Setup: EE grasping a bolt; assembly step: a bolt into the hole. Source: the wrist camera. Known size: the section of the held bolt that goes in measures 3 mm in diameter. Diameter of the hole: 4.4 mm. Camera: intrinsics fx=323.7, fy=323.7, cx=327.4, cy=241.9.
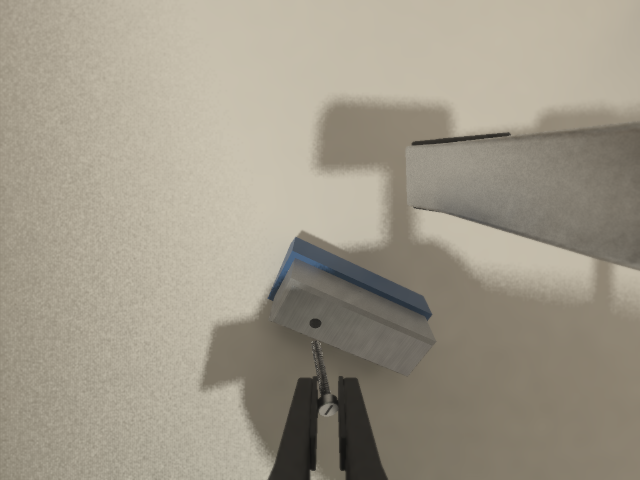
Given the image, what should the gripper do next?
Tilt the bolt's tail end 10° to the left and 4° nearer to the camera, pivoting on its tip. Shift the bolt 2.8 mm further from the camera. Then slide it straight in.
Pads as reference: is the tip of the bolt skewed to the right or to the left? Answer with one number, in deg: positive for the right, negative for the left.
-10
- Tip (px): (315, 343)
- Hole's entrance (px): (315, 323)
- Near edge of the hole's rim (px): (315, 318)
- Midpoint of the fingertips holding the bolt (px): (327, 391)
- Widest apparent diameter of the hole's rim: 12 px
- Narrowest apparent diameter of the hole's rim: 10 px
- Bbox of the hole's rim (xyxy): [309, 318, 321, 328]
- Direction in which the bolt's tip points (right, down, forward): [-0.18, -0.46, 0.87]
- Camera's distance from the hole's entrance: 12.2 cm
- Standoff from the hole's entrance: 13.9 mm
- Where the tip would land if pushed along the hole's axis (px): (316, 317)
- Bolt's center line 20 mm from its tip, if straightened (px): (312, 395)
